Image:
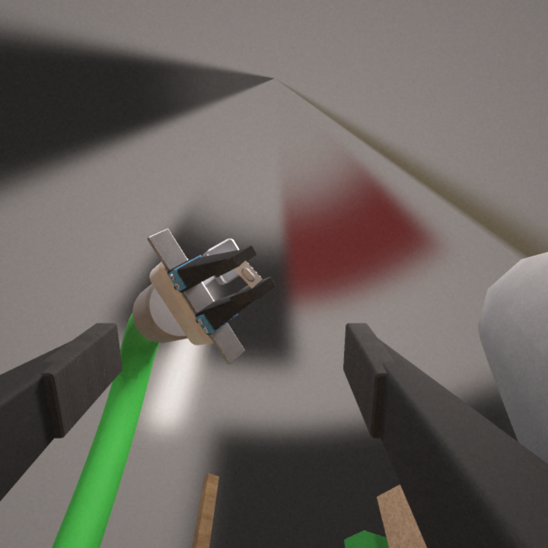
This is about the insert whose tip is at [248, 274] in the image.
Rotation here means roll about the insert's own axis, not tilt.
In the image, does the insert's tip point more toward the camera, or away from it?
toward

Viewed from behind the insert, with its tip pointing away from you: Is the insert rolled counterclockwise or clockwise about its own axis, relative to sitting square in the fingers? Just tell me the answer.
clockwise
